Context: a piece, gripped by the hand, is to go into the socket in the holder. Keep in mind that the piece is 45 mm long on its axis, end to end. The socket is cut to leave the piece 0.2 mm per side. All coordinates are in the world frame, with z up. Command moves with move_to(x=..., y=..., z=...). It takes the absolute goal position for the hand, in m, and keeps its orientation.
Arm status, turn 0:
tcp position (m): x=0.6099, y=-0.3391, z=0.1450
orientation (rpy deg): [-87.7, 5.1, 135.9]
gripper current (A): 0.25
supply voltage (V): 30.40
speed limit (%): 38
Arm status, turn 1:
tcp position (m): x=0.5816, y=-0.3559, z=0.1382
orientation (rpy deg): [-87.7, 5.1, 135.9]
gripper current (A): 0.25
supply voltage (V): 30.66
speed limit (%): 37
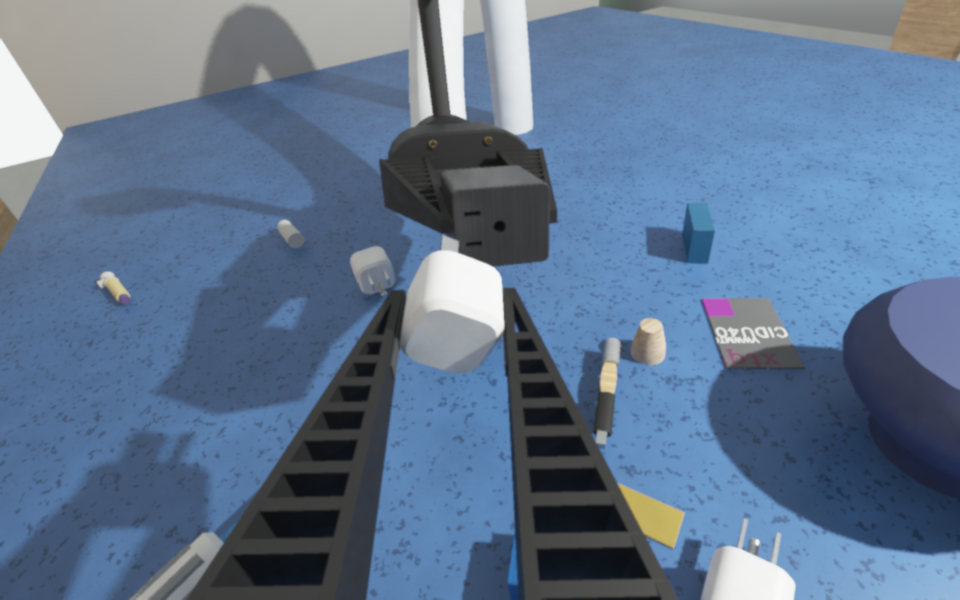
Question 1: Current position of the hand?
x=0.5816, y=-0.3559, z=0.1382
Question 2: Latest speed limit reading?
37%
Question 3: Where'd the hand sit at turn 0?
x=0.6099, y=-0.3391, z=0.1450
